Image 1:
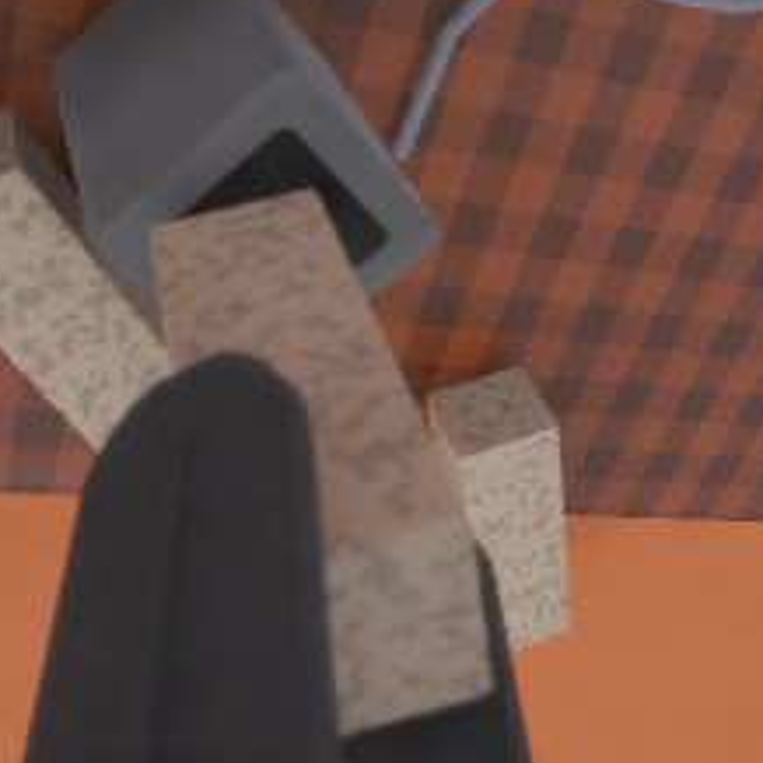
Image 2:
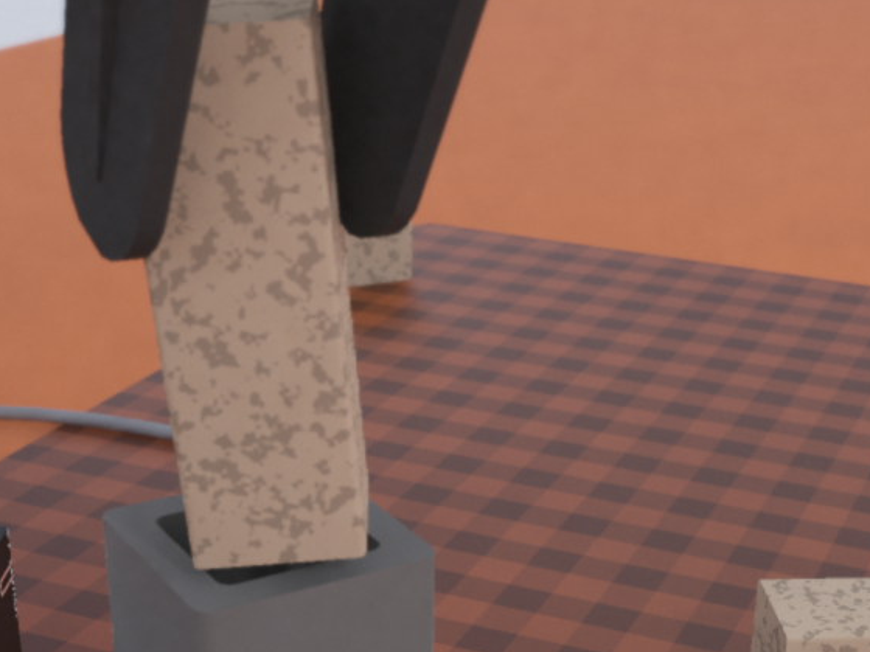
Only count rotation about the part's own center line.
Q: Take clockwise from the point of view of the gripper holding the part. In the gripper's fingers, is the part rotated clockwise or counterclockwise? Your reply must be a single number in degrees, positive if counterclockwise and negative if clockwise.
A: -29

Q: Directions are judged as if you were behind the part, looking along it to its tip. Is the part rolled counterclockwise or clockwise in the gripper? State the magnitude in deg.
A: clockwise, 29°

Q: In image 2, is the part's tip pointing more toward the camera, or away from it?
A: away

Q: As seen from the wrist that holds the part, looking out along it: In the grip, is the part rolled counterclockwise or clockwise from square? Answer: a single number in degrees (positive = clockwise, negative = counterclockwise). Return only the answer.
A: 29
